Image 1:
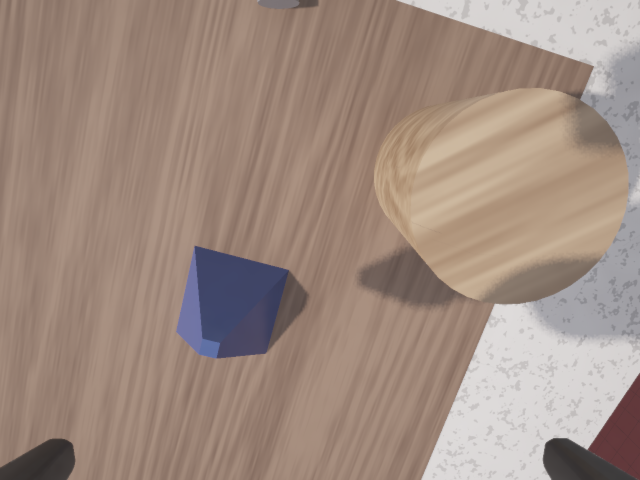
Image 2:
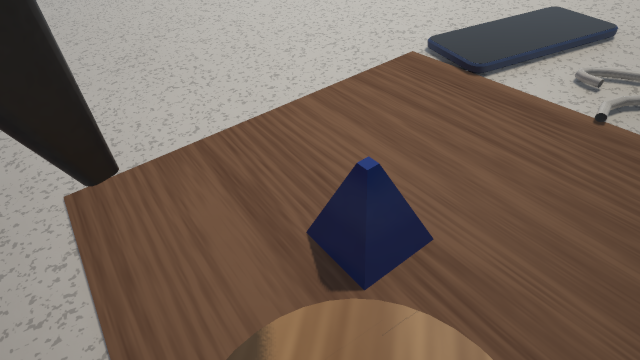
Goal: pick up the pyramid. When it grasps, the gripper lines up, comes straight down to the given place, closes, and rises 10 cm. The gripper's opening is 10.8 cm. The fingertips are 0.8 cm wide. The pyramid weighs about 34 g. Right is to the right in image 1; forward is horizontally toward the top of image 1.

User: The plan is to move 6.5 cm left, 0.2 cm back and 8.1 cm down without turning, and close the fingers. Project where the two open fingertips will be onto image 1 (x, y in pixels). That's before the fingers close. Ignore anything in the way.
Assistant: [20, 315] and [286, 316]

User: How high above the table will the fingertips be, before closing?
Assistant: 3.1 cm

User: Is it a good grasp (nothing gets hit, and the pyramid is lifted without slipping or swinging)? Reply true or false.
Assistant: true

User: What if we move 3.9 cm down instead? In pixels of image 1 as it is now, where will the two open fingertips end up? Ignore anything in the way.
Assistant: [140, 363] and [480, 363]
